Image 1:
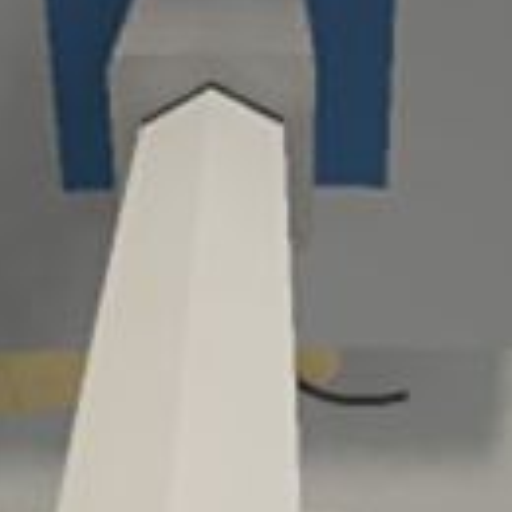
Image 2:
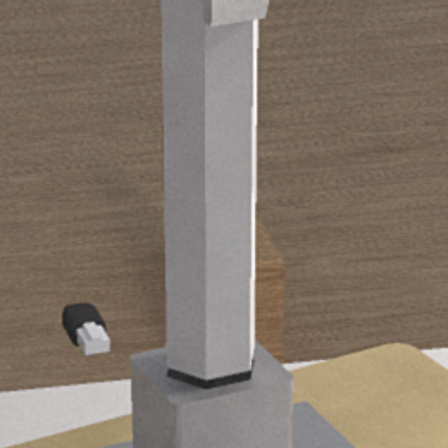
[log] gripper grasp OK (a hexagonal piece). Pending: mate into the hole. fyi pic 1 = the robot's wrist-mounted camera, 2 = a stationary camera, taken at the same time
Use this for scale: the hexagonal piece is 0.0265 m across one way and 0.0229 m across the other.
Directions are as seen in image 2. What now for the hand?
It's lined up and straight, so slide it straight in.
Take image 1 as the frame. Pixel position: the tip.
[212, 163]
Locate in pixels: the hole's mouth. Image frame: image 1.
[213, 156]
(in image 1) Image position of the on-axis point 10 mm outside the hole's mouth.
[211, 180]
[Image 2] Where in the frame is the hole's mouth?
[210, 366]
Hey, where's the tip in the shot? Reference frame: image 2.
[210, 357]
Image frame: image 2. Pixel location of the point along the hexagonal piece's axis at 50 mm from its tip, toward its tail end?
[210, 190]
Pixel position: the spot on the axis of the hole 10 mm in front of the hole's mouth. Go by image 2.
[210, 334]
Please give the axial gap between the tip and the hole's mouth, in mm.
2.9 mm
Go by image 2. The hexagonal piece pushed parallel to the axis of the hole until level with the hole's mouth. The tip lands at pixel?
[210, 366]
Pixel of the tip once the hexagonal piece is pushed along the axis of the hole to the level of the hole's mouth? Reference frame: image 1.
[213, 156]
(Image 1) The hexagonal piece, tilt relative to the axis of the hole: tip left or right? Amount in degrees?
0°
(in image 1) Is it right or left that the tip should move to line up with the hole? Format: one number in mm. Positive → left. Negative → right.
0.0
